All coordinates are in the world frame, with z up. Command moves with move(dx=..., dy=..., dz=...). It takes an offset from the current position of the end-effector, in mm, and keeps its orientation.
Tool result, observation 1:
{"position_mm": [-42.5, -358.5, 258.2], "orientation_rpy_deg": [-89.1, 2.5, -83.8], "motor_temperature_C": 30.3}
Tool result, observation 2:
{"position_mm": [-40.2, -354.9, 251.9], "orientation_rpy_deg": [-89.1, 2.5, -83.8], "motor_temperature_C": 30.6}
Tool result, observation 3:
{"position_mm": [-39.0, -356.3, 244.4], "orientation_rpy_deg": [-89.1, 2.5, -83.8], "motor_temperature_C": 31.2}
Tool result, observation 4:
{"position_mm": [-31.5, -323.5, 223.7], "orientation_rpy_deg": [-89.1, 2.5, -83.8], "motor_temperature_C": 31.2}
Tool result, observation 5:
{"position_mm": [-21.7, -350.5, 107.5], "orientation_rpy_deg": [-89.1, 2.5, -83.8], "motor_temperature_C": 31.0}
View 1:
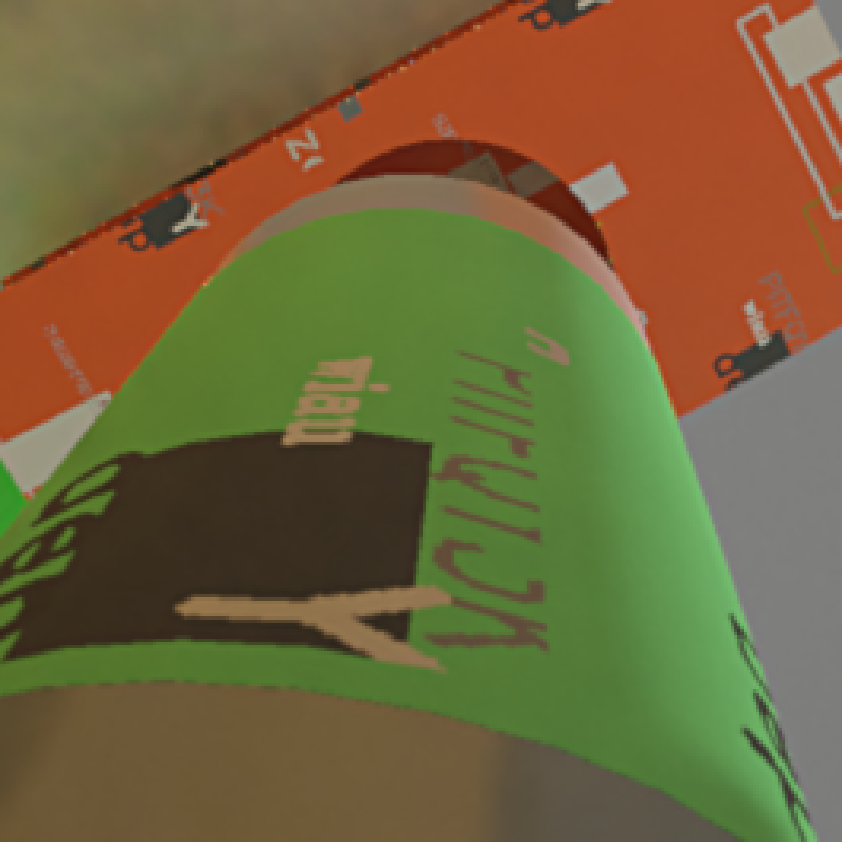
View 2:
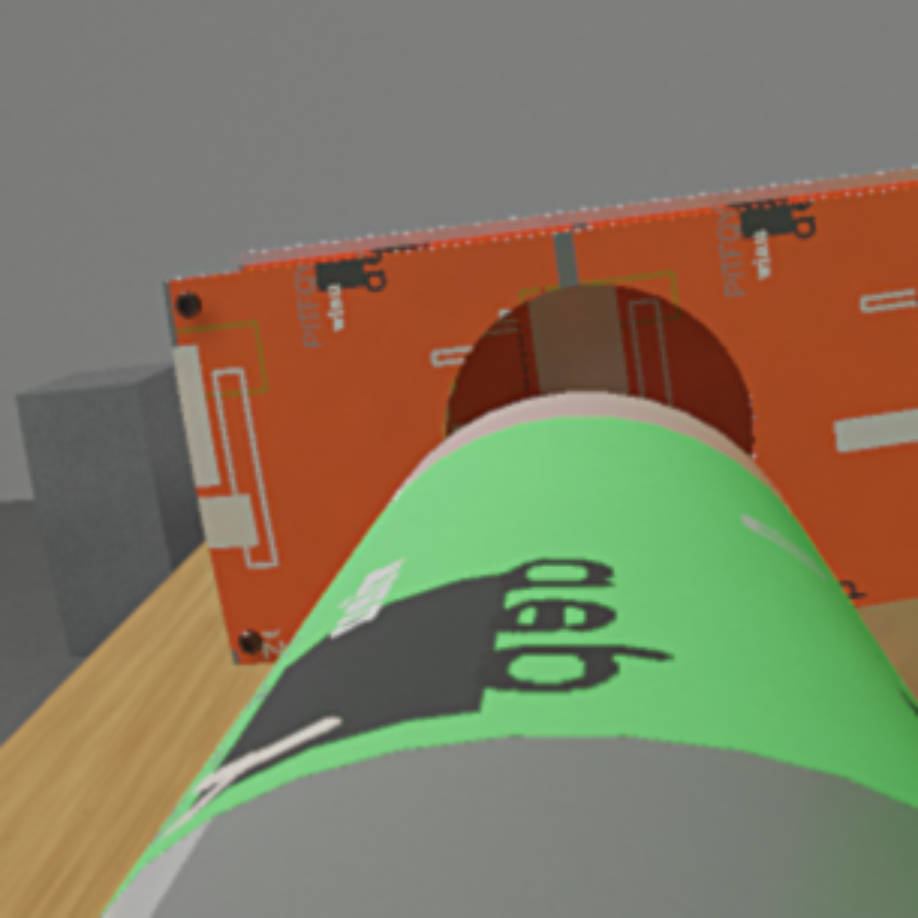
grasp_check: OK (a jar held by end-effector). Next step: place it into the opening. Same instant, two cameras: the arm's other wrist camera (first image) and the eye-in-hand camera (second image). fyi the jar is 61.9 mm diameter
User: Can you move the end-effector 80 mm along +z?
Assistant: move(dx=0.0, dy=0.0, dz=80.0)
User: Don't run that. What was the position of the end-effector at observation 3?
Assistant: [-39.0, -356.3, 244.4]
